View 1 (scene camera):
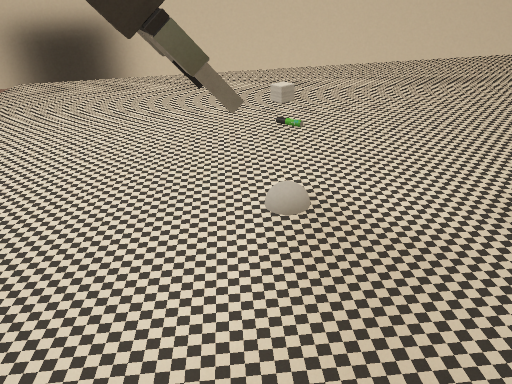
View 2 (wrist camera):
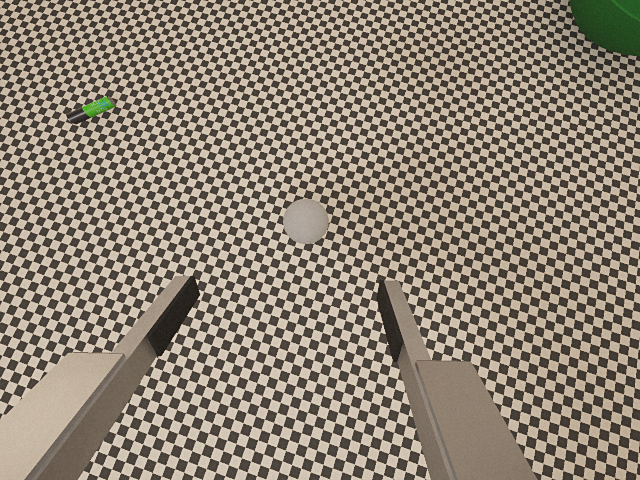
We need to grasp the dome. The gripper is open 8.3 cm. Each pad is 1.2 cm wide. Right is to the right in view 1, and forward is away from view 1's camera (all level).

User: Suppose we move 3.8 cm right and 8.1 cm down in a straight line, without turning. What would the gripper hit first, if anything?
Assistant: Nothing
